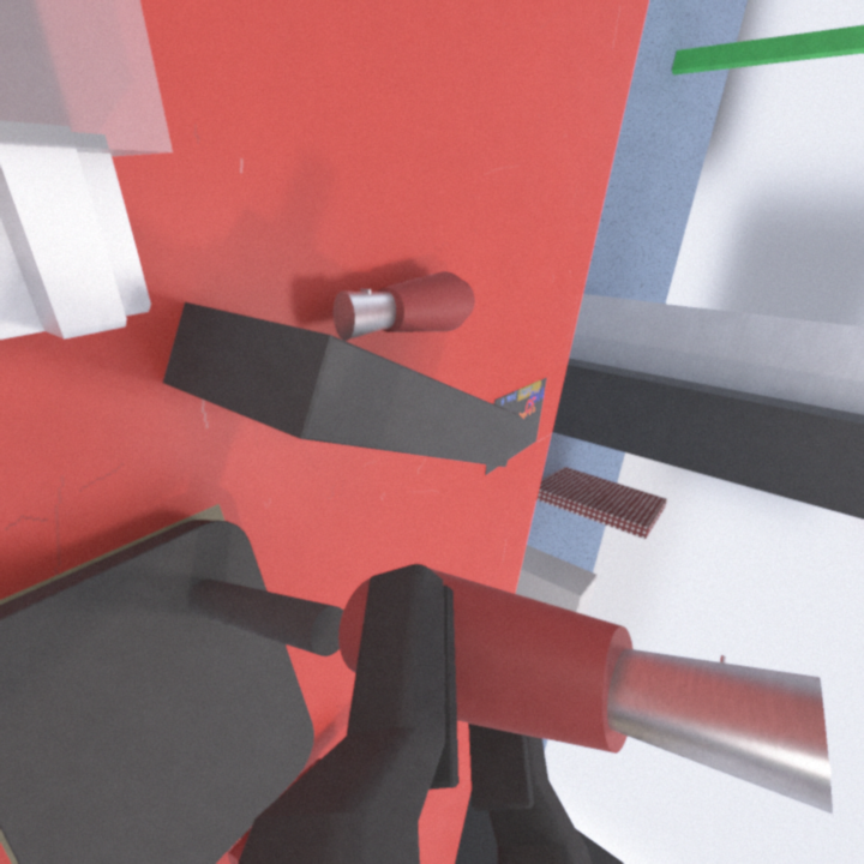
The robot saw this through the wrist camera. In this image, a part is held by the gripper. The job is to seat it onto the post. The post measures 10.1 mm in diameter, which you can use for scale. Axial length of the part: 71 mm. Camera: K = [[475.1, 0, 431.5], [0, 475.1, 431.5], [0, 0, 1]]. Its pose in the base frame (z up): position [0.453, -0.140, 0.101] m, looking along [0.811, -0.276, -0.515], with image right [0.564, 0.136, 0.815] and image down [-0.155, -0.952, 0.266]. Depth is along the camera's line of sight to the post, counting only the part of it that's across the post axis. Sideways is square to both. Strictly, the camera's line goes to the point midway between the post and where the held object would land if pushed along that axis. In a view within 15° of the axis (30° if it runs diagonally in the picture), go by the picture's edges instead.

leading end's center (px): (372, 623)
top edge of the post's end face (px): (337, 606)
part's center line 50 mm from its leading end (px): (632, 690)
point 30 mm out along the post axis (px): (442, 660)
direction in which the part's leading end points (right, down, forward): [-0.80, 0.06, 0.60]
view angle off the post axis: 42°
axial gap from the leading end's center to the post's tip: 10.4 mm
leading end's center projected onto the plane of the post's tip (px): (339, 615)

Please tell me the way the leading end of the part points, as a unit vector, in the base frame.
[0.02, -0.33, -0.95]

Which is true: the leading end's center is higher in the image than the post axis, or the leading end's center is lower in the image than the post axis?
higher

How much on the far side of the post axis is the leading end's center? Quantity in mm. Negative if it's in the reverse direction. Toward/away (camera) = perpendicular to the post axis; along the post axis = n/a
+1.2

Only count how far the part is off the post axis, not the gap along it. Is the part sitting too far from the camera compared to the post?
Yes

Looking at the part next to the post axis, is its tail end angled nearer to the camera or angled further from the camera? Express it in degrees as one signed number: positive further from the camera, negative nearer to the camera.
+3

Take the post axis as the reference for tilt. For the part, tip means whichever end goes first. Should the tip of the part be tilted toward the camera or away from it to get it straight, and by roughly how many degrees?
Away from the camera, 3°

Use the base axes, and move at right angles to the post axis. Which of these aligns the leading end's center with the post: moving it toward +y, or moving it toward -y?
-y

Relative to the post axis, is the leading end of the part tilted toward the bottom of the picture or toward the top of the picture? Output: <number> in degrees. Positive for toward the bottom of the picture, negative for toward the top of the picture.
-1

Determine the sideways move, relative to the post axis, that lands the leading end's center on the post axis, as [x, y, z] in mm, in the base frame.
[-2.9, -1.9, 0.6]
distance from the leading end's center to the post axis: 3.5 mm
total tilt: 3°
